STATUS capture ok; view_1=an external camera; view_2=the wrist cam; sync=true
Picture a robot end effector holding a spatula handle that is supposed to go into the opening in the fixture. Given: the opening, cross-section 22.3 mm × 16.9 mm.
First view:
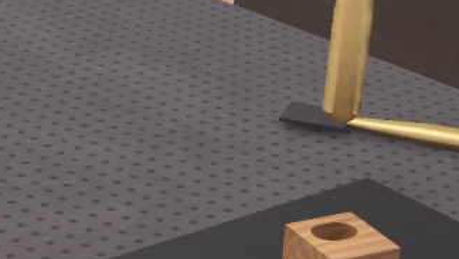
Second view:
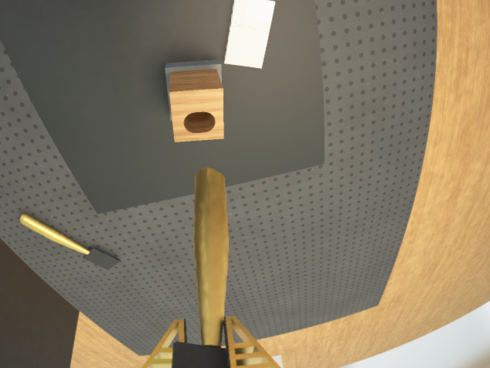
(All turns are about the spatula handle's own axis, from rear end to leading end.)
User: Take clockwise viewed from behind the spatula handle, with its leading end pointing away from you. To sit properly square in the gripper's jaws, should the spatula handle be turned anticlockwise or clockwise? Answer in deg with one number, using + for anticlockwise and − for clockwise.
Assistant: 28
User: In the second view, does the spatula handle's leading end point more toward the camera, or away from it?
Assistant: away
